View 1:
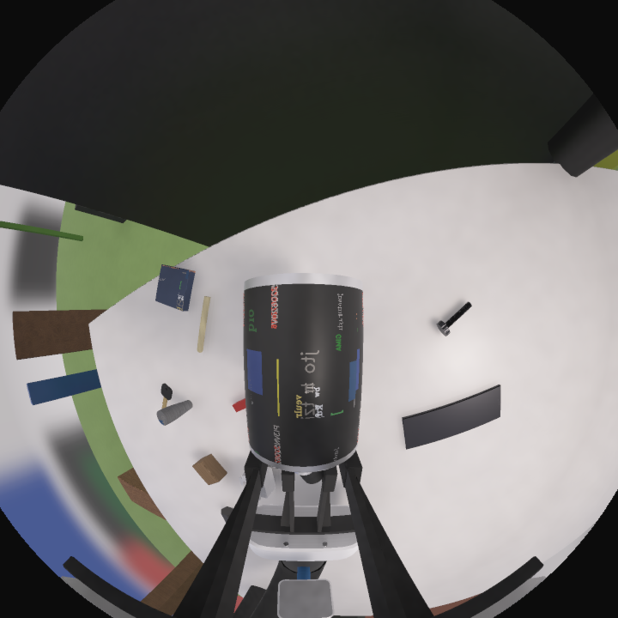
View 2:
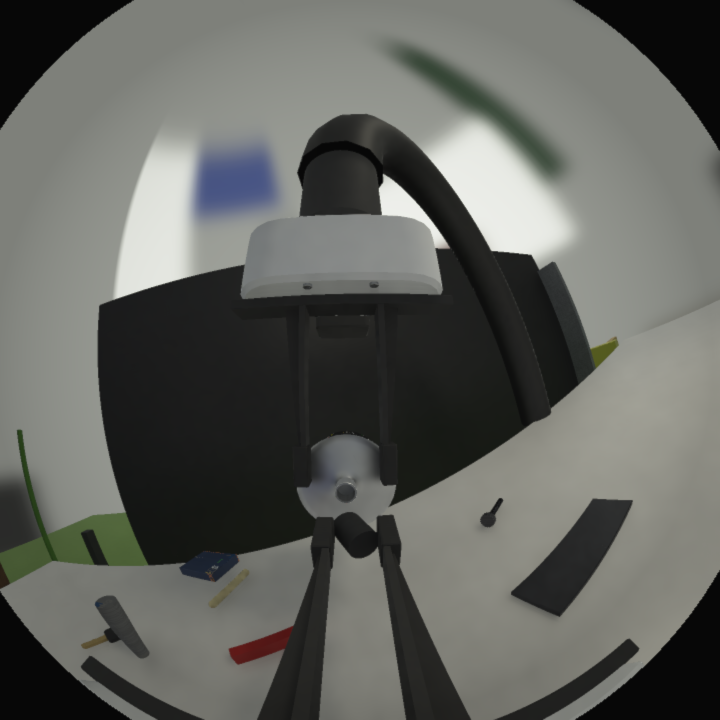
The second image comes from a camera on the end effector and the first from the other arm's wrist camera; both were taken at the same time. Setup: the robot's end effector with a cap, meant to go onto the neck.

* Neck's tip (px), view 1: (303, 469)
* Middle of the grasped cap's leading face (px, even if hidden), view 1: (302, 460)
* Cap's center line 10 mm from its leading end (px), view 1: (309, 468)
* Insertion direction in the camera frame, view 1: [0.00, -1.00, 0.05]
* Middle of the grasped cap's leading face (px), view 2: (345, 524)
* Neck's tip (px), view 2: (345, 493)
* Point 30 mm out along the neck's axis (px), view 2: (345, 512)
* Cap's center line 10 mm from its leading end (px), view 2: (355, 535)
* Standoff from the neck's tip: 0.41 cm
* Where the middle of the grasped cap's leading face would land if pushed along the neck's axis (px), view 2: (345, 521)
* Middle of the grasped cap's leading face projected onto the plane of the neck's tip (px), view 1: (302, 455)

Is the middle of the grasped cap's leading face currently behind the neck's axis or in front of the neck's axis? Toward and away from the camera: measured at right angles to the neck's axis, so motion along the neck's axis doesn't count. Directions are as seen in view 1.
Behind

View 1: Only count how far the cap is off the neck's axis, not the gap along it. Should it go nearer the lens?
Yes

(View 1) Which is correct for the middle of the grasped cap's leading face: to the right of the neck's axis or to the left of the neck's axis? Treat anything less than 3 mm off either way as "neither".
neither

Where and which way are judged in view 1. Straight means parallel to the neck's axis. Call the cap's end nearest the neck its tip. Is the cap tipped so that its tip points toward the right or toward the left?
Its tip points toward the left.

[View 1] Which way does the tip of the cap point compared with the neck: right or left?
Left

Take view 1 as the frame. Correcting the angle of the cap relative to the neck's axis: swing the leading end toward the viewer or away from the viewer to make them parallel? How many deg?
14° away

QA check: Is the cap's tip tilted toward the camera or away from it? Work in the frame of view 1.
The tip is tilted 14° toward the camera.

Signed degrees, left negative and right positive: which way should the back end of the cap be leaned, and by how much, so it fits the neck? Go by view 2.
-26°

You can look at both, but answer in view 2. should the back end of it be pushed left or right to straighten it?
left

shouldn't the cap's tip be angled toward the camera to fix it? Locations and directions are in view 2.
no

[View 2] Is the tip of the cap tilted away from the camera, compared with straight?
No
